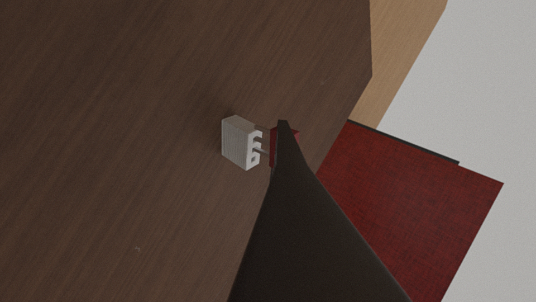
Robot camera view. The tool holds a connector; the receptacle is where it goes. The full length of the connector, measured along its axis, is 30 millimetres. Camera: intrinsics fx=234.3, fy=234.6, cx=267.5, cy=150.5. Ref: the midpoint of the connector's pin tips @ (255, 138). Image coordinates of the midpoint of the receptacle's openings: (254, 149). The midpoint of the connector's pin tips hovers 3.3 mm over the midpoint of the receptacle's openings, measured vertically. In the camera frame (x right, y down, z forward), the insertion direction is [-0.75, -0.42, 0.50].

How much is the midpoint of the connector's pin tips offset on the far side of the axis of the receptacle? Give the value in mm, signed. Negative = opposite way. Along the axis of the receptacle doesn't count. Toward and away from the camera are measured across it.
-11
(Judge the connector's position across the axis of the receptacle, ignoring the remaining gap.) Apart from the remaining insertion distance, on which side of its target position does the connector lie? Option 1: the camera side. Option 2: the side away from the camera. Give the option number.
1
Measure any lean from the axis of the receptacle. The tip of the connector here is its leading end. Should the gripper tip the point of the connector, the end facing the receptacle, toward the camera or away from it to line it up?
Toward the camera
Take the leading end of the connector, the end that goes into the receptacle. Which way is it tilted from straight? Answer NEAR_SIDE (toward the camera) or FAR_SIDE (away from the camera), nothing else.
FAR_SIDE
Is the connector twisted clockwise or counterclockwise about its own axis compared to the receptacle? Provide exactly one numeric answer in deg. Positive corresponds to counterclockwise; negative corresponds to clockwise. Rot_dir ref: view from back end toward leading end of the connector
0
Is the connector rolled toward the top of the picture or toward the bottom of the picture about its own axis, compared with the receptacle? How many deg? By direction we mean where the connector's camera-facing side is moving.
0°
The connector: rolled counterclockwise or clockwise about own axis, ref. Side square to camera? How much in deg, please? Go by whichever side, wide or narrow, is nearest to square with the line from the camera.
34° counterclockwise
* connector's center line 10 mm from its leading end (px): (267, 143)
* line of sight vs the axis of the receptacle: 57°
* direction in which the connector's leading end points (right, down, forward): [-0.76, -0.33, 0.56]
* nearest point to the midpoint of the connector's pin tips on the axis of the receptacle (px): (257, 152)
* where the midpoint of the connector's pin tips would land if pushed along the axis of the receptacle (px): (251, 136)
